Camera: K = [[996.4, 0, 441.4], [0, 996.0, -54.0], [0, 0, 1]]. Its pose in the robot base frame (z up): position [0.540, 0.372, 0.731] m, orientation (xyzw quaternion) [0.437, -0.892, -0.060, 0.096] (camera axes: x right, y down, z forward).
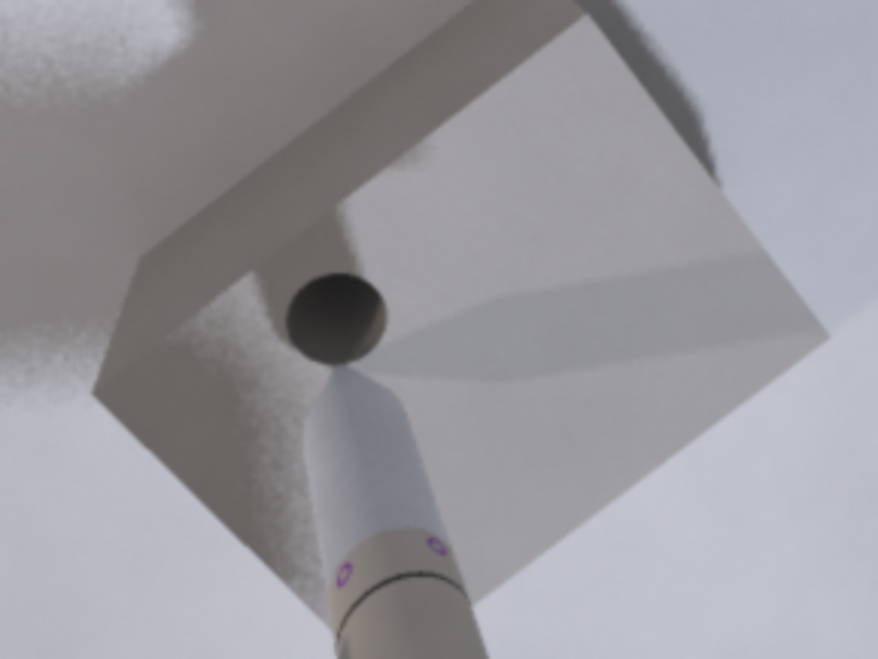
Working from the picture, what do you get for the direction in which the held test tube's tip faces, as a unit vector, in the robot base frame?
[0.05, 0.12, -0.99]
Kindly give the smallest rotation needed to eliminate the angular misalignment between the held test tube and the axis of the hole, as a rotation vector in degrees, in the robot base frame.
[-7, 3, 0]
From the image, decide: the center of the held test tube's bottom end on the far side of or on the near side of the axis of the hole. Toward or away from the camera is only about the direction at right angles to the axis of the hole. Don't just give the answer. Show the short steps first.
Tip at [341, 376], hole at [336, 319]
Gap along the axis ≈ 2.2 mm
Pushed straight in, it lands at [341, 367]
Its miss has a component of 47.8 px to the far side
Scale that way ≈ 6.22 px/mm
Offset = 47.8 / 6.22 = 7.7 mm
Answer: Far side
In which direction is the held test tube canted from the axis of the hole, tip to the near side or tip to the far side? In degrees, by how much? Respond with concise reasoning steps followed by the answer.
If it were straight, the held test tube would be seen about 34° from end-on
It's seen about 33° from end-on
Its tail end leans 34 - 33 = 1° to the near side, so its tip points to the far side
Answer: Far side, 1°
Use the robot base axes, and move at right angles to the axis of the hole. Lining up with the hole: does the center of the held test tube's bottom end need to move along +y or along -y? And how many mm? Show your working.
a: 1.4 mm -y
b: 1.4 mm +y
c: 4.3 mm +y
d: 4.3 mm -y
Move right ≈ -0.4 mm, along [-0.60, -0.80, 0.00]
Move to the far side ≈ -7.7 mm, along [-0.80, 0.60, 0.00]
y: -0.4 × -0.8 + -7.7 × 0.6 = -4.3 mm
Answer: d
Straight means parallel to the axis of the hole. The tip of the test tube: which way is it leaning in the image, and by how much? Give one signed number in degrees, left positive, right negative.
7°
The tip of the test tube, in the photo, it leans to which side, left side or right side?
left
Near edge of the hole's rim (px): [335, 273]
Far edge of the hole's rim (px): [338, 365]
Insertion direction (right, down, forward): [-0.12, -0.19, 0.97]
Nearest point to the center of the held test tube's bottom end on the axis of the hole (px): [337, 328]
